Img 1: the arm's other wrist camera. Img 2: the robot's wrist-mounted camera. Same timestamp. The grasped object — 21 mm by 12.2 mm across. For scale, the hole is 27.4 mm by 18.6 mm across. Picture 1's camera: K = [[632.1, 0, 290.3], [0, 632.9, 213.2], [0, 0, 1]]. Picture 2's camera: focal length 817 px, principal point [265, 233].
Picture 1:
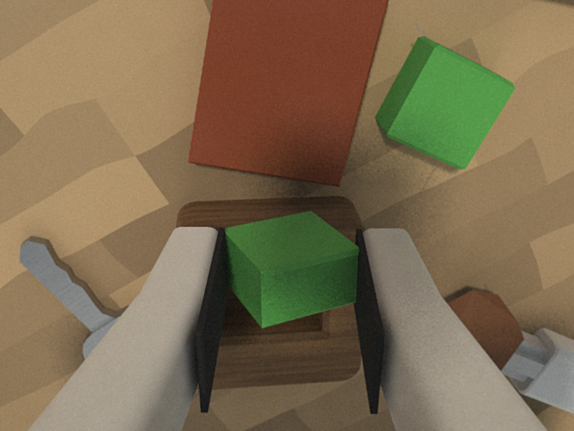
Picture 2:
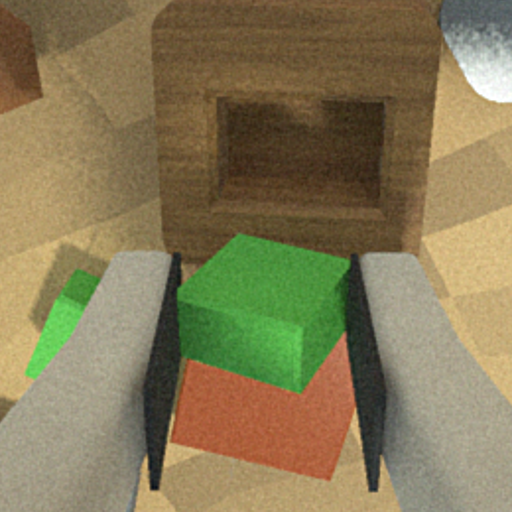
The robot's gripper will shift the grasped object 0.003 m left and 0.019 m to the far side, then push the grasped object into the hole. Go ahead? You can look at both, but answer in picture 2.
No. That move goes the wrong way. Swing the grasped object's tail end 19.5 degrees right and 4.9 degrees to the near side, pivoting on its leading end. Move the grasped object 0.003 m left and 0.019 m to the near side. Then guide it straight in.
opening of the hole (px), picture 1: [267, 306]
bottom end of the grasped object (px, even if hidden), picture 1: [266, 243]
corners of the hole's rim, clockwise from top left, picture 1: [208, 275], [325, 270], [323, 334], [212, 341]
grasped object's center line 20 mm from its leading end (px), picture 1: [308, 284]
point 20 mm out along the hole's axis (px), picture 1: [274, 359]
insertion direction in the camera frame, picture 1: [-0.11, -0.43, 0.90]
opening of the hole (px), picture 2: [298, 156]
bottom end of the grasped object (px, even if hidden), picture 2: [296, 275]
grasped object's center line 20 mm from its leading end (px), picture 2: [241, 337]
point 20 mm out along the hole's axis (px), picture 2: [287, 207]
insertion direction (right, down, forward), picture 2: [0.11, -0.45, 0.89]
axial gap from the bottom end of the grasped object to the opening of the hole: 0.005 m
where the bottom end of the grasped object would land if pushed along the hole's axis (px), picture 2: [298, 262]
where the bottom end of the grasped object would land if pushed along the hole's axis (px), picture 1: [264, 233]
